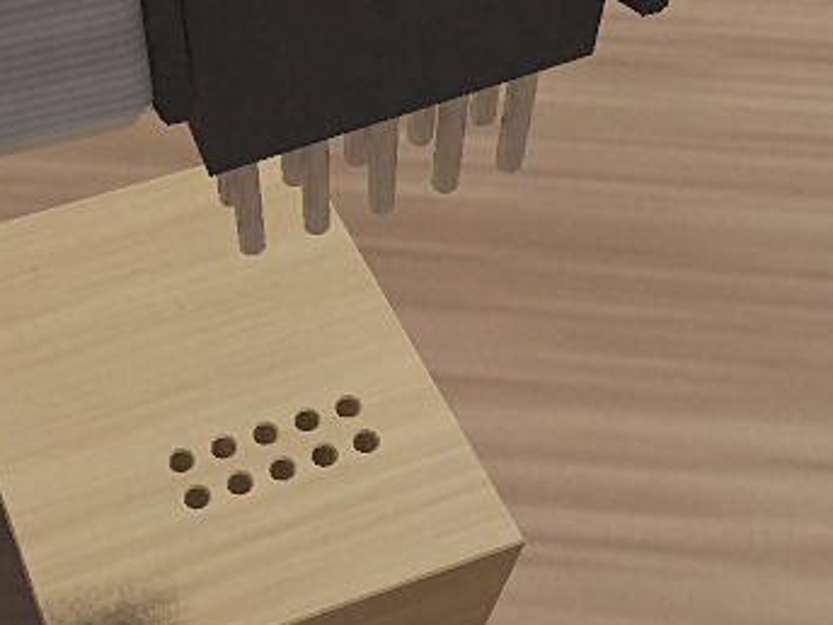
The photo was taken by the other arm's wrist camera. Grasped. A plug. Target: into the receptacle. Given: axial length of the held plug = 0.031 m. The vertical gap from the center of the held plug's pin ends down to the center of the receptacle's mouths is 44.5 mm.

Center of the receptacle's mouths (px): (273, 451)
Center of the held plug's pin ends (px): (369, 180)
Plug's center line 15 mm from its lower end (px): (372, 11)
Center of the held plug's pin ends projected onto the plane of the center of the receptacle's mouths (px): (324, 486)
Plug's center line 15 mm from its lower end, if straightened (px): (394, 3)

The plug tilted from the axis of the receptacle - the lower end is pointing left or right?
Right

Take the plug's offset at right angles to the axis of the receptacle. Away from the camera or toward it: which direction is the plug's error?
Toward the camera.

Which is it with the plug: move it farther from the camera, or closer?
Move it farther from the camera, 3.9 mm.

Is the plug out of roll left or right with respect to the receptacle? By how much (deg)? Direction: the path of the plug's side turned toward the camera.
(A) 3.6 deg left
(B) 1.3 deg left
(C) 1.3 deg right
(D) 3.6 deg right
A

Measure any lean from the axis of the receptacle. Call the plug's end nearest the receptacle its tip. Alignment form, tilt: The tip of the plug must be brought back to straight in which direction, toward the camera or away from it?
The tip must be brought back 2.9° toward the camera.

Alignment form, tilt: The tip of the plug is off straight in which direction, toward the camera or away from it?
The tip is off straight by 2.9° away from the camera.

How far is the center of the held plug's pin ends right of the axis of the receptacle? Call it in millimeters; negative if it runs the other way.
6.1

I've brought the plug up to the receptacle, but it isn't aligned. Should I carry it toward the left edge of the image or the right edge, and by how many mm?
The left edge, 6.1 mm

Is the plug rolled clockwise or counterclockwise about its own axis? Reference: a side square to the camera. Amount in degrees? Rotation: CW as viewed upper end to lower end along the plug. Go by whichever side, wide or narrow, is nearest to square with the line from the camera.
Counterclockwise, 21.4 deg
